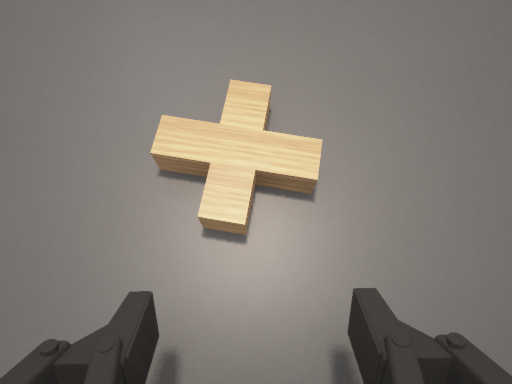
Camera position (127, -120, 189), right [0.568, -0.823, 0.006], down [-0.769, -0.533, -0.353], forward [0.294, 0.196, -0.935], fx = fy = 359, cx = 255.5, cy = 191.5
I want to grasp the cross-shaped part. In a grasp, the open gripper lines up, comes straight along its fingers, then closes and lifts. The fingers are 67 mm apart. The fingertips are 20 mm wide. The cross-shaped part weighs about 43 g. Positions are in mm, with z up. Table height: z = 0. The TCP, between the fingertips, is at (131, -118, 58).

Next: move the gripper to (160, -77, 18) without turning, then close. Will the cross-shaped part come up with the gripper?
Yes.
